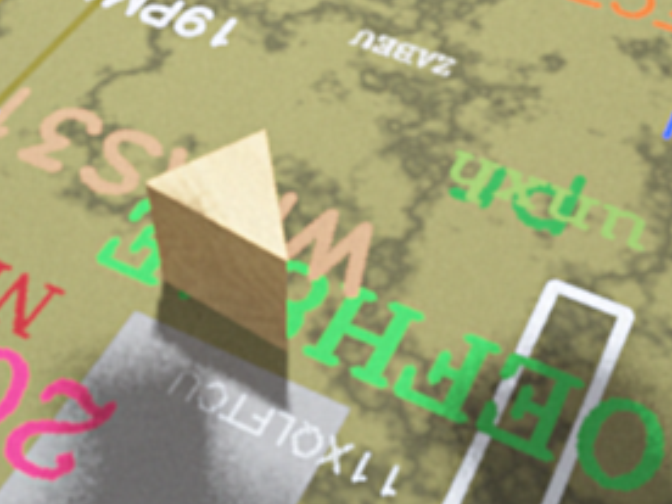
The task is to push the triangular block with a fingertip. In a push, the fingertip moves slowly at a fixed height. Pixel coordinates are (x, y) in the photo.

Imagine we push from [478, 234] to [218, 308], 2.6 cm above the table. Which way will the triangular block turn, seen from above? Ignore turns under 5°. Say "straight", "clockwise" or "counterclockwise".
clockwise
